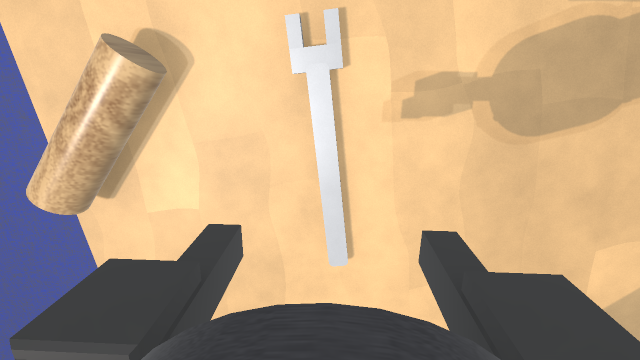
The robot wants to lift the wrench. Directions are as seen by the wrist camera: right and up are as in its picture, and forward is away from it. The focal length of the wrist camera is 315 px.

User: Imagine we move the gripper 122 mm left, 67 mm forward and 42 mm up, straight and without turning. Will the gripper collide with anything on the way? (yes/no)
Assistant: no

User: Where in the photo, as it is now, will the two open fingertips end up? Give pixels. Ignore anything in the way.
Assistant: (43, 134) and (145, 137)

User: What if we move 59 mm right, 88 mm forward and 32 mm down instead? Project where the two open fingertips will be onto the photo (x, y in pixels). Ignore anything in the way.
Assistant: (377, 265) and (471, 268)

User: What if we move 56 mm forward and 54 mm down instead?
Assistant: (270, 327) and (383, 332)

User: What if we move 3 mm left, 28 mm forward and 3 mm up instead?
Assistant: (252, 218) and (388, 222)

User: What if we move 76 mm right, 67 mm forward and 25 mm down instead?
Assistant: (418, 261) and (524, 265)

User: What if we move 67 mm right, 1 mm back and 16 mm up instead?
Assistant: (456, 188) and (637, 193)

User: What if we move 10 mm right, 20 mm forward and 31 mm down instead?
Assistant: (281, 309) and (428, 315)

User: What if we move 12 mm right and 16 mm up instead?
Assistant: (280, 187) and (457, 192)

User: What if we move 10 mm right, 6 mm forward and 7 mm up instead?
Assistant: (276, 214) and (443, 219)
